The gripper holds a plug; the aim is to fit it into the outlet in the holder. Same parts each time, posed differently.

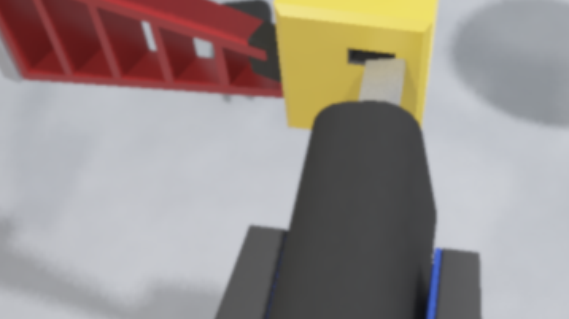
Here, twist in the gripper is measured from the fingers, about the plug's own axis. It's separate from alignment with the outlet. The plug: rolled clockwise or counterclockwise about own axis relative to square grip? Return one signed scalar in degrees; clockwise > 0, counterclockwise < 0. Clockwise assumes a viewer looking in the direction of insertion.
-12
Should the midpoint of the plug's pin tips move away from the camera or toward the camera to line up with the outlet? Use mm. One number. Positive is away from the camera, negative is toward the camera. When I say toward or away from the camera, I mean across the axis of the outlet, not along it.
+0.6
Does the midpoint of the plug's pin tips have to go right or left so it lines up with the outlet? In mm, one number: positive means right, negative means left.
-3.8
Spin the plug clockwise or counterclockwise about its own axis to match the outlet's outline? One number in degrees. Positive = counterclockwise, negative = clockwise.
-12
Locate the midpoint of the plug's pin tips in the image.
[392, 92]

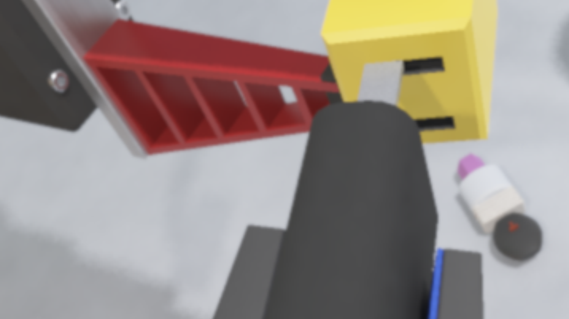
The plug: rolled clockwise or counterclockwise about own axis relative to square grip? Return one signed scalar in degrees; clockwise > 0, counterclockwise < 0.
-14
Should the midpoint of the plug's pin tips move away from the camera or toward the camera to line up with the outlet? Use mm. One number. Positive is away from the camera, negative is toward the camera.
+1.3
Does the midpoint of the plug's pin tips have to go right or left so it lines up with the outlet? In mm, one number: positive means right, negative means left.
+6.0
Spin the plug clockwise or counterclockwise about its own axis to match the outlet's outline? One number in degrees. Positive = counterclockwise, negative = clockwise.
+1
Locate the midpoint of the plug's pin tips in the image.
[392, 95]

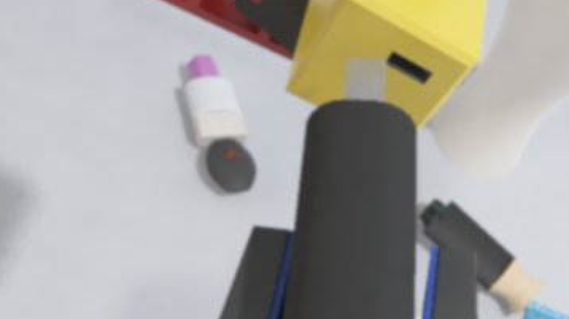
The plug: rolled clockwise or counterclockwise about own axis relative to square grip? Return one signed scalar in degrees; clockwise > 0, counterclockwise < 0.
-1
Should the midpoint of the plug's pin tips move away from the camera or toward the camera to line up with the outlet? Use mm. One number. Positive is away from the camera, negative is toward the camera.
+1.5
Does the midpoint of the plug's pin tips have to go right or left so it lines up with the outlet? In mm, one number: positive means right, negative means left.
+4.1
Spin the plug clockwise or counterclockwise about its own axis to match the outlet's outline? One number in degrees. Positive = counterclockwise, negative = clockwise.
-27
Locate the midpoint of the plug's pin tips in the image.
[366, 91]

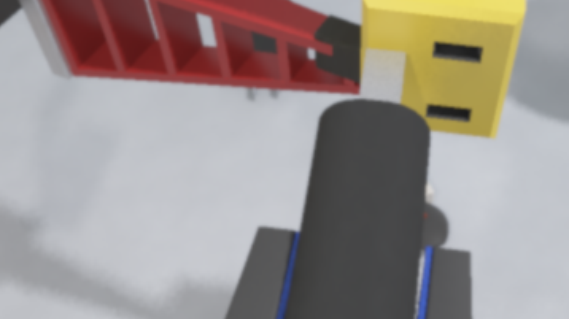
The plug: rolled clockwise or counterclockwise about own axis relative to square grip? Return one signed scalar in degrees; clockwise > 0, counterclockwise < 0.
0
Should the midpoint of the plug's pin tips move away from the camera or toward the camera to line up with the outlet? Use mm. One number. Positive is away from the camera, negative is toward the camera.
-1.0
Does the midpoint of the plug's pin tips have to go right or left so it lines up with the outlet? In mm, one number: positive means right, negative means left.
+11.3
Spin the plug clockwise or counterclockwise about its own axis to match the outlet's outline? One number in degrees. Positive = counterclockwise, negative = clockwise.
0
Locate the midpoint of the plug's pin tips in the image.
[385, 82]

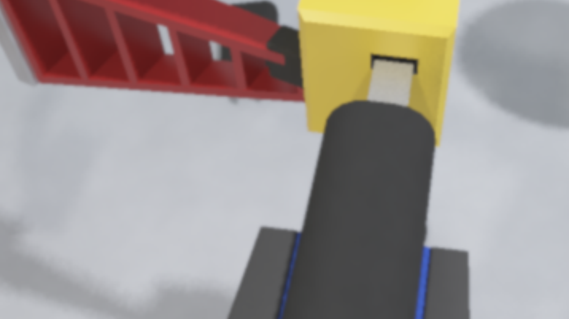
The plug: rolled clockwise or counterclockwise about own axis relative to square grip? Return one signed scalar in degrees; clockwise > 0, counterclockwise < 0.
0
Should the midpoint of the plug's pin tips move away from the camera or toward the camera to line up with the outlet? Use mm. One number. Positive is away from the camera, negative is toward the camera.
0.0
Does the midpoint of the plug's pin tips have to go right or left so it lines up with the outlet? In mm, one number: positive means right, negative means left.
0.0
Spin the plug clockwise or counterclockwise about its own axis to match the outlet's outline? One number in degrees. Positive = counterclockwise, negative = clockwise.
0
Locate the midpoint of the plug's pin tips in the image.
[392, 95]

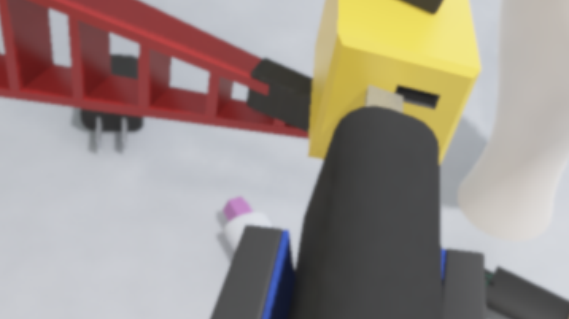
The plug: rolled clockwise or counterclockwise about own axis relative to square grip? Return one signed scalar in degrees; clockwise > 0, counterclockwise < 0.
+16
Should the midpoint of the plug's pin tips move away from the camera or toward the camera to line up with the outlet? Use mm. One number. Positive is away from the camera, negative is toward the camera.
+1.5
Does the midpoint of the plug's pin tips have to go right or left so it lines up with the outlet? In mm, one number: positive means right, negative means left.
+5.9
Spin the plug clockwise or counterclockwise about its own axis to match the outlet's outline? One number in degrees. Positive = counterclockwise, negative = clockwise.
+4
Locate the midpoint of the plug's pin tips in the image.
[372, 122]

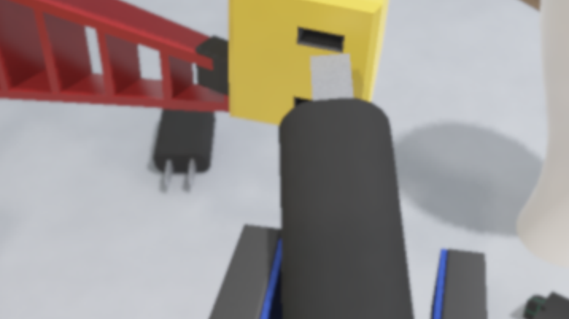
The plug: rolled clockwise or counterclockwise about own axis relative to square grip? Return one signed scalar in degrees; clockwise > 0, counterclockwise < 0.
-4
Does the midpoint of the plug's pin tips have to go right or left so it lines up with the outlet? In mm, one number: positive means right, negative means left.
-3.2
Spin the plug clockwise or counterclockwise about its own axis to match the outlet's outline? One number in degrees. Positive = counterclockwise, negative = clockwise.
-10
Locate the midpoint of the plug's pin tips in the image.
[333, 87]

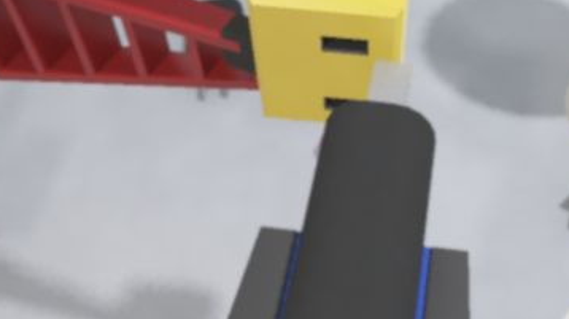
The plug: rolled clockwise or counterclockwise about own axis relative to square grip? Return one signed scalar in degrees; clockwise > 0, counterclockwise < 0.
0
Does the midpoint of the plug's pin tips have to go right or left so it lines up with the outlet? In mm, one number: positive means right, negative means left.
-8.5
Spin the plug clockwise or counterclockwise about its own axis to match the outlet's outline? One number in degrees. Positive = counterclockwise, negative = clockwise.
0
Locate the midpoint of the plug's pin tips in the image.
[392, 95]
